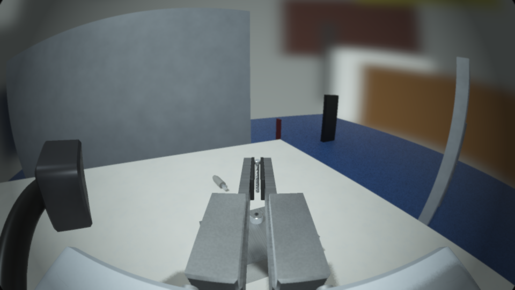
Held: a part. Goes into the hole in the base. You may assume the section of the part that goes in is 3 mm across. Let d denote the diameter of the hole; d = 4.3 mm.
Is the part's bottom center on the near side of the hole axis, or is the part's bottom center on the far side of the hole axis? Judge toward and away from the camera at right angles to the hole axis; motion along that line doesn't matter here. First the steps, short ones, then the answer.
Bottom at (257, 192), hole at (256, 214)
Gap along the axis ≈ 25.5 mm
Pushed straight in, it lands at (257, 216)
Its miss has a component of 2.1 px to the near side
Scale that way ≈ 0.76 px/mm
Offset = 2.1 / 0.76 = 2.8 mm
Final answer: near side
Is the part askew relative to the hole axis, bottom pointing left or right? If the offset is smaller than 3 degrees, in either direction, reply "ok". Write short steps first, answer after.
Bottom at (257, 192)
20 mm back along its center line: (257, 169)
If it were straight, that would be at (257, 169)
The difference has a component of 0.1 px right
At about 1.37 px/mm, that's 0.1 / 1.37 = 0.1 mm
Its tail end leans asin(0.1 / 20) = 0° that way
Final answer: ok
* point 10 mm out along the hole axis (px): (256, 205)
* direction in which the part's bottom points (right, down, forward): [0.00, 0.94, 0.34]
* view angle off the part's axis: 55 degrees
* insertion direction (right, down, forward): [0.00, 0.94, 0.34]
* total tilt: 0 degrees
